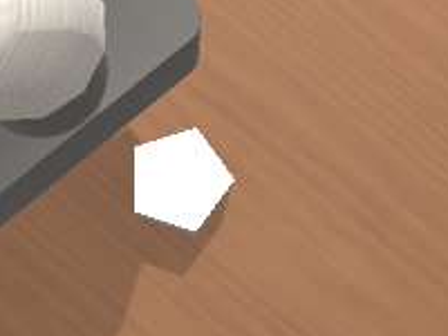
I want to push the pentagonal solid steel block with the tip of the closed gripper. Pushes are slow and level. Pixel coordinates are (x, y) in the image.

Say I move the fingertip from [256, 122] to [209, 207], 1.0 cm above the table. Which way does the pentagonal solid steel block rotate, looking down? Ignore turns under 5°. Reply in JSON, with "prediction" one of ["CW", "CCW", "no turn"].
{"prediction": "CW"}
